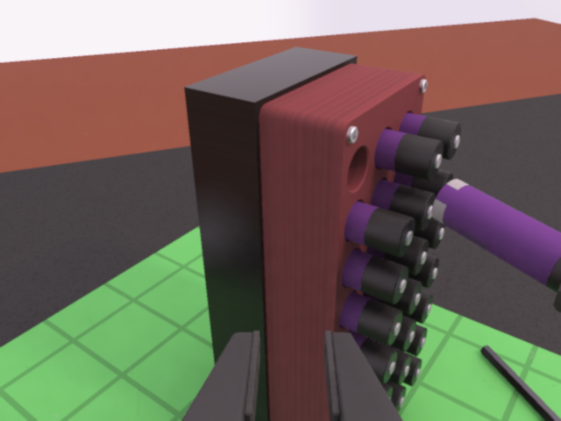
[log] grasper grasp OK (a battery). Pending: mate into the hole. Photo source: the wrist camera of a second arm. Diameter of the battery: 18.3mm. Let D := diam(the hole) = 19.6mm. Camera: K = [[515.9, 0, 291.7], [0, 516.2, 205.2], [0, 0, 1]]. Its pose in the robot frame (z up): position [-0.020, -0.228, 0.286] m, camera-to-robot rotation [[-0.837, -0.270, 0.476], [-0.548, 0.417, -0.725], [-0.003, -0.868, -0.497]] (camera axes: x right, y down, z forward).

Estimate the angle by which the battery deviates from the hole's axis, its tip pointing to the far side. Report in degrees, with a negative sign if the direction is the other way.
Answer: +14
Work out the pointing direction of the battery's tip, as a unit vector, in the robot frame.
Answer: [0.95, -0.31, 0.09]
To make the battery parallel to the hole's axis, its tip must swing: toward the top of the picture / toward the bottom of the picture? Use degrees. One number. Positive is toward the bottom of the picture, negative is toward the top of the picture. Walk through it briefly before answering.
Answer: Tip at (446, 199)
30 mm back along its center line: (513, 237)
If it were straight, that would be at (525, 220)
The difference has a component of 18.6 px toward the bottom of the picture
At about 2.74 px/mm, that's 18.6 / 2.74 = 6.8 mm
Its back end leans asin(6.8 / 30) = 13° that way, so its tip points toward the top of the picture
So: +13
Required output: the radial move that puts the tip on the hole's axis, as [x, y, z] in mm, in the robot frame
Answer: [0.0, -0.8, 2.6]
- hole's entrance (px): (358, 169)
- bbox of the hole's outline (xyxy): [348, 147, 368, 191]
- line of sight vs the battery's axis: 65°
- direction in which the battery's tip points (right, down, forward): [-0.62, -0.46, 0.63]
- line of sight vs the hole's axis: 67°
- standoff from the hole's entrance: 39.4 mm
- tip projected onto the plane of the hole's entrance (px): (357, 175)
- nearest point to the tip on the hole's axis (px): (447, 192)
